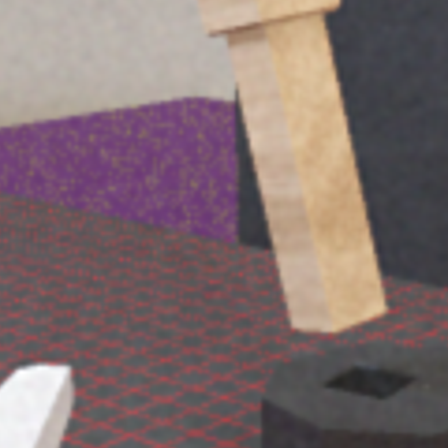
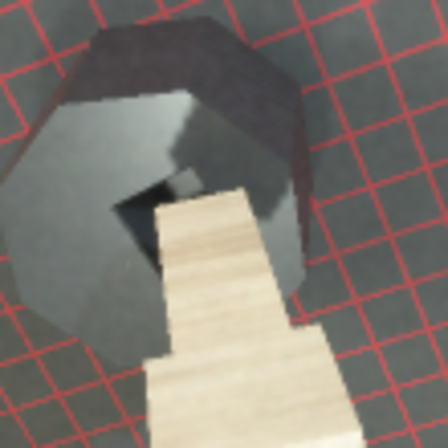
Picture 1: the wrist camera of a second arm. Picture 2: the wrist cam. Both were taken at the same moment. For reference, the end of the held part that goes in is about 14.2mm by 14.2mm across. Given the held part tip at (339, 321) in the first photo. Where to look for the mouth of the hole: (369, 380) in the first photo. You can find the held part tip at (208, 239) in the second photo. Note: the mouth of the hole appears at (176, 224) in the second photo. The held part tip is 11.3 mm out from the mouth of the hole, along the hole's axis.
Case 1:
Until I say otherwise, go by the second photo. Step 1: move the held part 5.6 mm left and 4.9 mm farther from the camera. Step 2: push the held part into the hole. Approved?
No. Tilt the held part's rear end 7.8° left and 10.9° farther from the camera, pivoting on its tip. Turn it 20.3° counterclockwise, as seen from its rear end. Then make that move, and push it straight in.
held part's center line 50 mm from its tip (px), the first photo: (286, 84)
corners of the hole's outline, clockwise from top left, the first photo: (319, 384), (356, 363), (419, 376), (383, 398)
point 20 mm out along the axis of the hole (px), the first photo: (370, 287)
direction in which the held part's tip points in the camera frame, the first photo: [0.21, 0.96, 0.16]
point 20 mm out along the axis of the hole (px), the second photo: (160, 283)
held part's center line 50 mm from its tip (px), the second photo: (237, 371)
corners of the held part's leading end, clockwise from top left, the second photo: (158, 208), (241, 190), (257, 268), (175, 286)
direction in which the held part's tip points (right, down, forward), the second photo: [-0.10, -0.39, 0.92]
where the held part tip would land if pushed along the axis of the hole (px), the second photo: (215, 207)
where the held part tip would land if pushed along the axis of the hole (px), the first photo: (339, 373)
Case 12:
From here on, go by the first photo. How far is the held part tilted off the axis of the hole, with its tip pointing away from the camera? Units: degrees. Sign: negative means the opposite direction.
-4.7
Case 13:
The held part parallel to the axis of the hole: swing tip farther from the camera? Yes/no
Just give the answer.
yes
